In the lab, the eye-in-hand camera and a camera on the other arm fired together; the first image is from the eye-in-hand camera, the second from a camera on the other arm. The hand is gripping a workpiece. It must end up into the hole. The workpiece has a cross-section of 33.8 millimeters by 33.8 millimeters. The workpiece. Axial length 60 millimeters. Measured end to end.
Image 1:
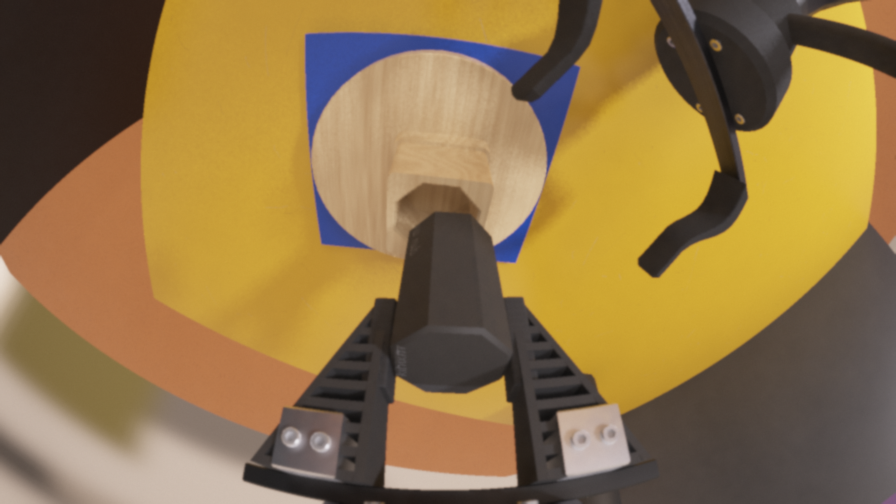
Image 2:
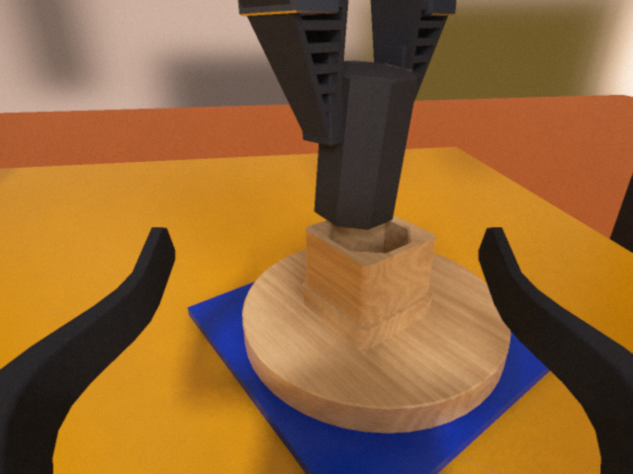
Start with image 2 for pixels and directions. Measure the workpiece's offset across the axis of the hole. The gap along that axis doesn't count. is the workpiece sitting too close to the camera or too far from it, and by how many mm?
too close to the camera, 1 mm

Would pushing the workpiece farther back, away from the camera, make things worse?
No

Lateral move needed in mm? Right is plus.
8 mm

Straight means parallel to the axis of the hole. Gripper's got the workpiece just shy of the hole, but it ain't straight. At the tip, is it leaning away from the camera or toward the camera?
Away
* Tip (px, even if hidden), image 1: (449, 246)
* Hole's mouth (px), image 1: (436, 220)
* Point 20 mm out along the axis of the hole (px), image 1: (434, 251)
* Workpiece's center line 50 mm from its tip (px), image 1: (450, 341)
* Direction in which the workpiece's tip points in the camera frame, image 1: [0.00, -0.59, 0.81]
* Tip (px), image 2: (353, 210)
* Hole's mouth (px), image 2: (369, 232)
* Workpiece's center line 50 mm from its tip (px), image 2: (367, 95)
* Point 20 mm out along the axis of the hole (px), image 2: (371, 191)
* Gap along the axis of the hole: 11 mm
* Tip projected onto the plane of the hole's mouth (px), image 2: (352, 232)
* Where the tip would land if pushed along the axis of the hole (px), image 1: (449, 229)

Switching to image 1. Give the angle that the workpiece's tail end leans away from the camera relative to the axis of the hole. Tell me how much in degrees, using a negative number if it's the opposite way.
-5.9
